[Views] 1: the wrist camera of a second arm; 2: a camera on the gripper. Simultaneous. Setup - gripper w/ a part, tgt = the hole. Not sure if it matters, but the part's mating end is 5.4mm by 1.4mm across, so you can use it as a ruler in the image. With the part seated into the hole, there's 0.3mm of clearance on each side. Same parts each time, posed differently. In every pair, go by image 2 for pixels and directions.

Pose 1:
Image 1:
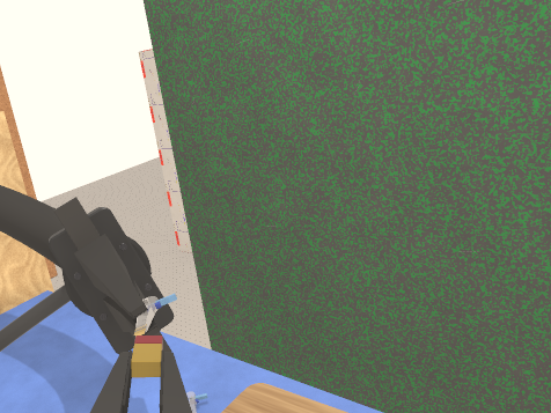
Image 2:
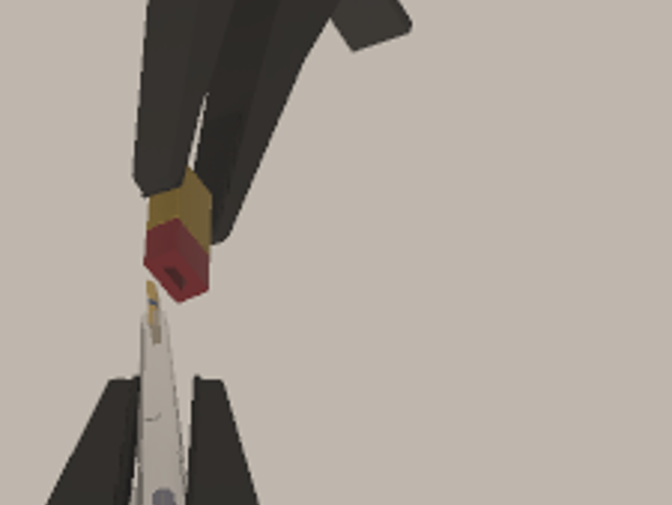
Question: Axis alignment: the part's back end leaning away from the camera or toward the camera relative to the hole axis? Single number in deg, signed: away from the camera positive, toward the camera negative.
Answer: -2.1
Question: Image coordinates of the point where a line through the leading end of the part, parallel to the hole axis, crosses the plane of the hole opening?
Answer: [155, 265]
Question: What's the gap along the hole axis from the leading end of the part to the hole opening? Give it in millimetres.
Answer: 6 mm

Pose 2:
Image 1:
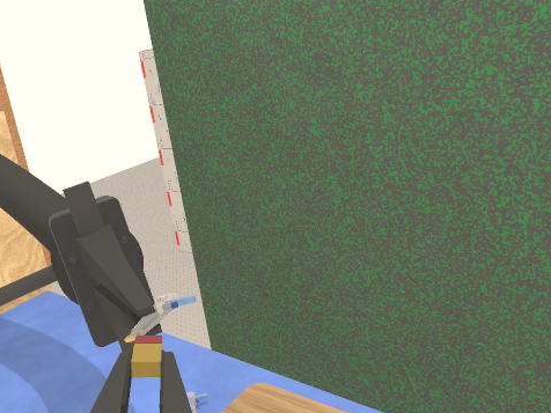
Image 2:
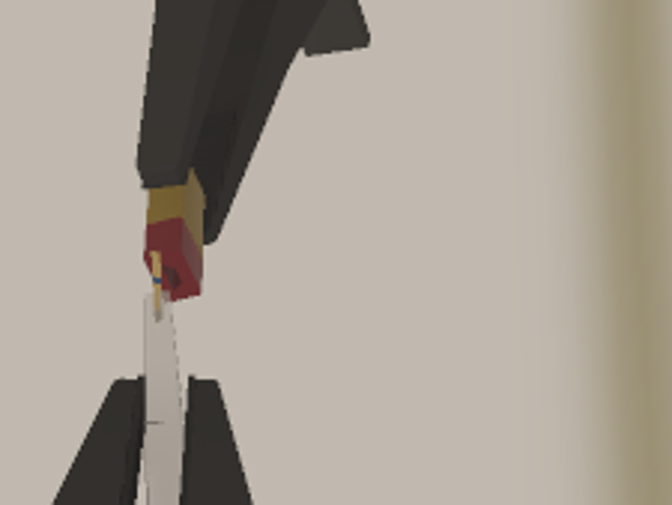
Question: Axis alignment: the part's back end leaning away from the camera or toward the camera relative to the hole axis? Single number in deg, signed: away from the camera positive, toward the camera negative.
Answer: 18.9
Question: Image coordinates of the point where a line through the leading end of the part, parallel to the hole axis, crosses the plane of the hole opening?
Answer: [156, 241]
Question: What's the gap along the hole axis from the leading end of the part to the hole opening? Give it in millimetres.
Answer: 3 mm

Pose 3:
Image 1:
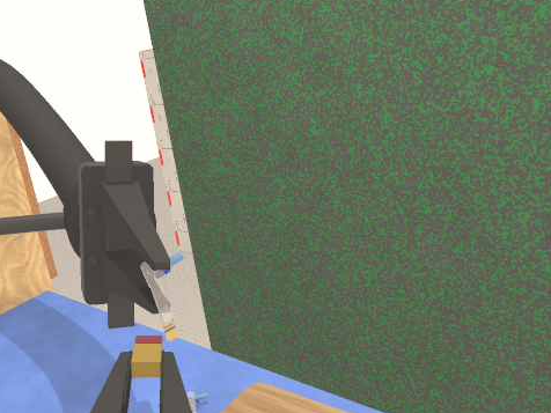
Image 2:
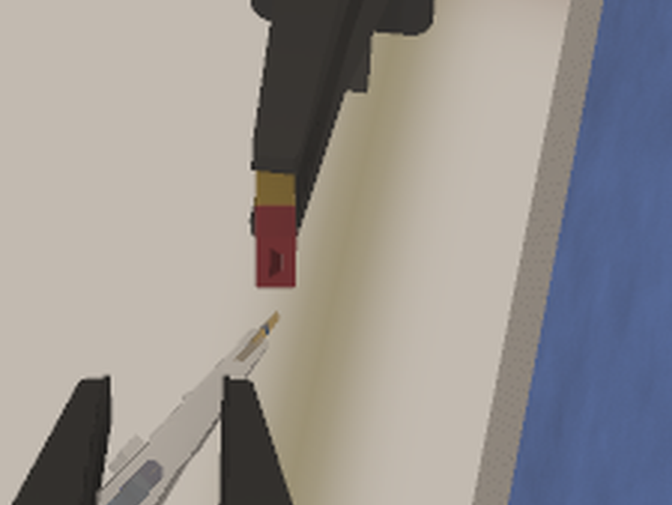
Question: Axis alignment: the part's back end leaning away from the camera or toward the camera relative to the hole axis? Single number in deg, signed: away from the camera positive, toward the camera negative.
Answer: -14.3
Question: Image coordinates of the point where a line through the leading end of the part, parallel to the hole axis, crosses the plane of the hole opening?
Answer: [271, 307]
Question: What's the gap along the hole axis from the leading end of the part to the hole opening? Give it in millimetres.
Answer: 3 mm

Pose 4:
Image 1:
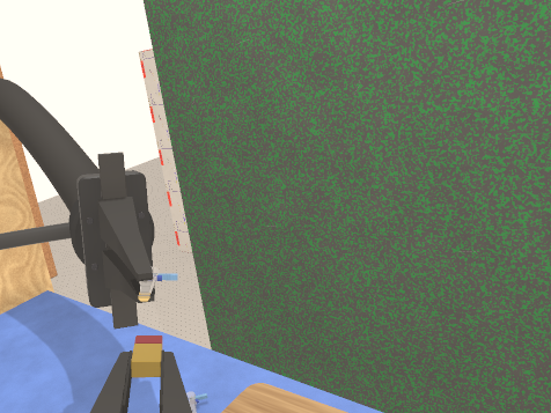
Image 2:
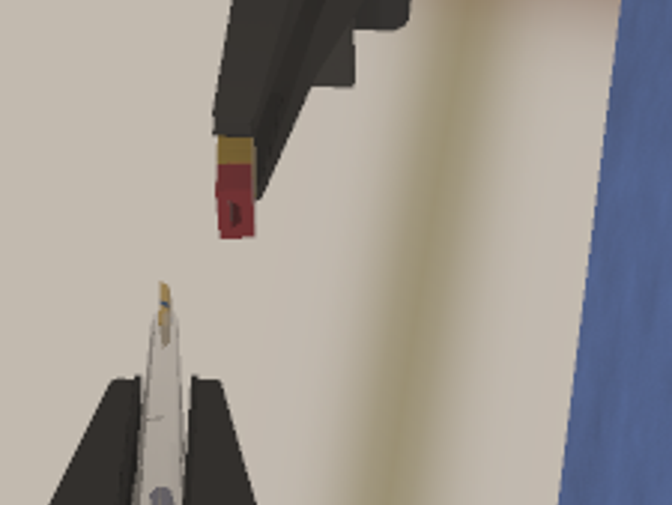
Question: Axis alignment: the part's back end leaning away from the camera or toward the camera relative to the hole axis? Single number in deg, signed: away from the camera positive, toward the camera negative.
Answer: -0.4
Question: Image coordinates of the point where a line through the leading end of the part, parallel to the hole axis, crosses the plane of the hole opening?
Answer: [173, 202]
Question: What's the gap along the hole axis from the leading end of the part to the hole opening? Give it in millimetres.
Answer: 23 mm
